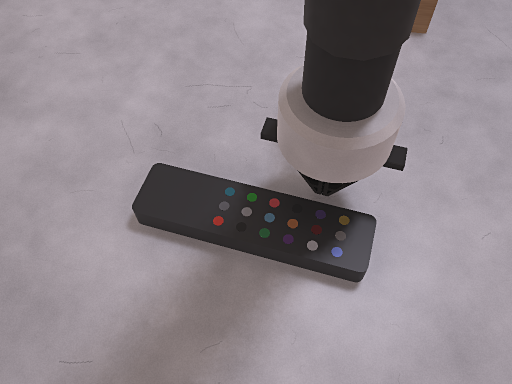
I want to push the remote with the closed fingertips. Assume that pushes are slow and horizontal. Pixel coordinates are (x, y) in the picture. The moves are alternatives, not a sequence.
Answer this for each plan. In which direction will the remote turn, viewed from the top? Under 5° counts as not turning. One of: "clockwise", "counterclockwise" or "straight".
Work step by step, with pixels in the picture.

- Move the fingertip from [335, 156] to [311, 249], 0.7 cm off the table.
Center of mass: [252, 219]
Looking along the push, its line passes 4.4 cm left of the center of mass.
Pushing on the left turns it clockwise.
Answer: clockwise

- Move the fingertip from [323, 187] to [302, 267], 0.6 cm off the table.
Center of mass: [252, 219]
Looking along the push, its line passes 4.1 cm left of the center of mass.
Pushing on the left turns it clockwise.
Answer: clockwise

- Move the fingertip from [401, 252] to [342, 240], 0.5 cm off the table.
Center of mass: [252, 219]
The line of the push goes through the center of mass.
That leaves almost no lever to turn it.
Answer: straight

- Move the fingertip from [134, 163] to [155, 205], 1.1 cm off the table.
Center of mass: [252, 219]
Looking along the push, its line passes 5.4 cm right of the center of mass.
Pushing on the right turns it counterclockwise.
Answer: counterclockwise

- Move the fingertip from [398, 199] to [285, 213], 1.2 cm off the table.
Center of mass: [252, 219]
The line of the push goes through the center of mass.
The fingertip meets that side 66° from head-on, so it slides along it, and the force ends up left of the center of mass.
That turns it clockwise.
Answer: clockwise

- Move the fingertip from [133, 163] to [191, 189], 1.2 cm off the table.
Center of mass: [252, 219]
The line of the push goes through the center of mass.
That leaves almost no lever to turn it.
Answer: straight
